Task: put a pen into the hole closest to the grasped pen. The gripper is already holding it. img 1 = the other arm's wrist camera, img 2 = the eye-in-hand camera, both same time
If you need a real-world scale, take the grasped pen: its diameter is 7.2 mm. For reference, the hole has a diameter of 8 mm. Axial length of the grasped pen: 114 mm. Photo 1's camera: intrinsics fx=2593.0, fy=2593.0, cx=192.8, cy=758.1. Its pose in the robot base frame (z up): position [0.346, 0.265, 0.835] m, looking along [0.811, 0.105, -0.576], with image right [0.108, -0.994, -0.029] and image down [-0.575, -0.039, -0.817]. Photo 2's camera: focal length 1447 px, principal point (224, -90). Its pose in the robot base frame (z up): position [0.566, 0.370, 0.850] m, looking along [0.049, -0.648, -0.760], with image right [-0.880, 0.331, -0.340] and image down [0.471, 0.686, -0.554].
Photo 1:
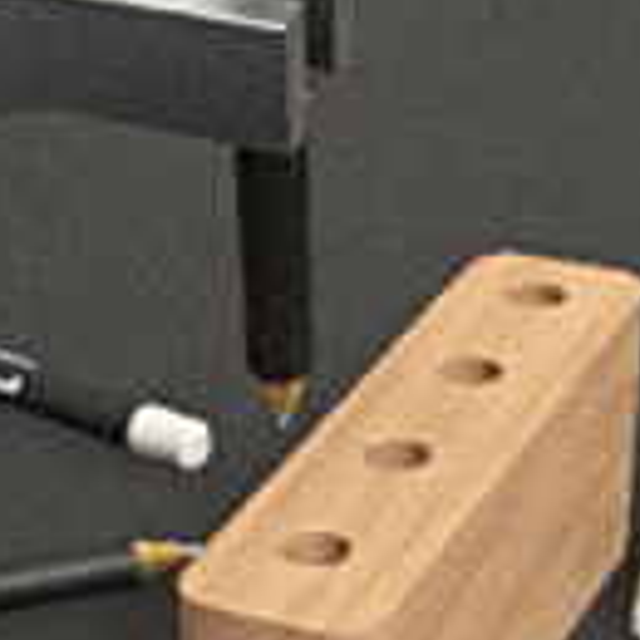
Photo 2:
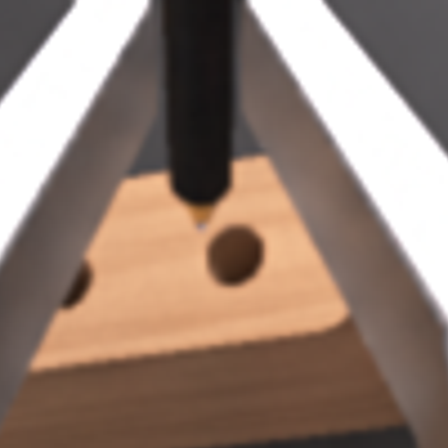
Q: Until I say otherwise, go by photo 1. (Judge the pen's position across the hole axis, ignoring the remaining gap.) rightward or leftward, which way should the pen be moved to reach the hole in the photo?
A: rightward
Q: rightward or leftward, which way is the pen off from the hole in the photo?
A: leftward
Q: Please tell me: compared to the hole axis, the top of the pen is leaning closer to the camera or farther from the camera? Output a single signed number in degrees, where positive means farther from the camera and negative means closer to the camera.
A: -21
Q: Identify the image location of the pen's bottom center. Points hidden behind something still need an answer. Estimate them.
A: (283, 423)
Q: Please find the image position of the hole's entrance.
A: (314, 547)
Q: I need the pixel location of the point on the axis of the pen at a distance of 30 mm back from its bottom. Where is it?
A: (274, 222)
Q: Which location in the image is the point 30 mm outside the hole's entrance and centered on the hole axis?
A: (314, 299)
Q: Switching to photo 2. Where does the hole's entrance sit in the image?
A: (234, 255)
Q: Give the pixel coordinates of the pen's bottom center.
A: (201, 228)
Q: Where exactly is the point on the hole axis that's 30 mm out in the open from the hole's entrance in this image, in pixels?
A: (143, 153)
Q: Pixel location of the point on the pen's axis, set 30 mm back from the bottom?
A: (199, 69)
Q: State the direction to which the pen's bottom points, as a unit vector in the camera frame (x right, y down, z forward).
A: [0.00, 0.69, 0.72]
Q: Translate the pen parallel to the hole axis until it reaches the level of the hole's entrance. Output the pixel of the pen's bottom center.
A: (245, 277)
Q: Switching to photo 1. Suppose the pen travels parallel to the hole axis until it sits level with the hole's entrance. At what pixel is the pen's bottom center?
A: (284, 547)
